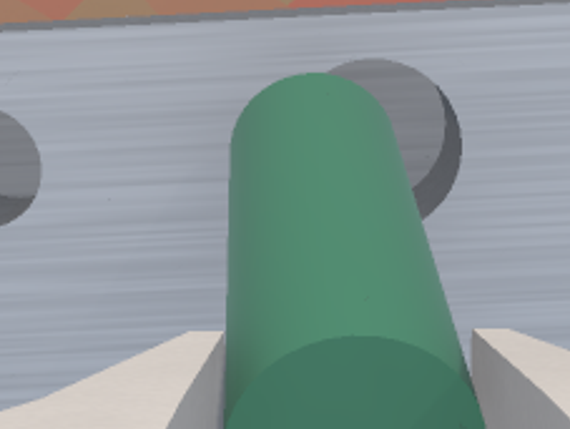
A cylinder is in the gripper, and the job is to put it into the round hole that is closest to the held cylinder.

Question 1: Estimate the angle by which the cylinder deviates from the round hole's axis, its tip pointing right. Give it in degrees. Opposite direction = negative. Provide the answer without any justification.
-2.7

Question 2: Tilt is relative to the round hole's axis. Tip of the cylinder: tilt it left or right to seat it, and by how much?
Right by 2.7°

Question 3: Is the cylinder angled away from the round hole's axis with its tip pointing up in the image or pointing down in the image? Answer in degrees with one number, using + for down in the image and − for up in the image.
-11.1

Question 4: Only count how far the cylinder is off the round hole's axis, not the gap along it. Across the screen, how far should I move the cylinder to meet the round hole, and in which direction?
10 mm to the right

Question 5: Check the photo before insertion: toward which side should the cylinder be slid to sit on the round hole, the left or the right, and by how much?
The right, 10 mm

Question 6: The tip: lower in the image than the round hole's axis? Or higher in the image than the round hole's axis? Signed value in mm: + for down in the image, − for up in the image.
0
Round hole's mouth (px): (372, 148)
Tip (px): (313, 153)
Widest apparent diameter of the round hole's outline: 179 px
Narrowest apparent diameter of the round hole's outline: 175 px
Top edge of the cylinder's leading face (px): (314, 73)
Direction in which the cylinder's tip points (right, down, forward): [-0.04, -0.40, 0.92]
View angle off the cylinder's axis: 19.8 deg
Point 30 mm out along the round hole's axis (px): (381, 179)
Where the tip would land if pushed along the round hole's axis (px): (313, 148)
